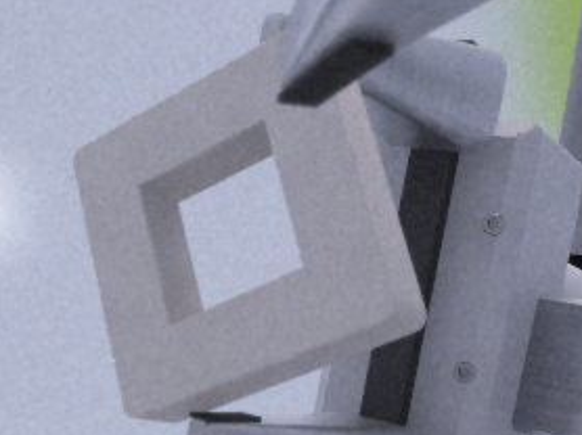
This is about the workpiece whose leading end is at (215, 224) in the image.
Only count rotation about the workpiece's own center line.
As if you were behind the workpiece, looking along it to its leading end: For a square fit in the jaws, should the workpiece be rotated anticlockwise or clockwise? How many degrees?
Anticlockwise, 30 degrees

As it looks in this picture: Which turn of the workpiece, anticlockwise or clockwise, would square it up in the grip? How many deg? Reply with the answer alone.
Clockwise, 30 degrees

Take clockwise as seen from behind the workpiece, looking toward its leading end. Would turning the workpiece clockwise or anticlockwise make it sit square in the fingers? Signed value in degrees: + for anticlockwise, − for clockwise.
30

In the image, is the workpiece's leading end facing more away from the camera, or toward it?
Toward

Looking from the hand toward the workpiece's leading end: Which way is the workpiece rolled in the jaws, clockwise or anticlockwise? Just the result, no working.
Clockwise
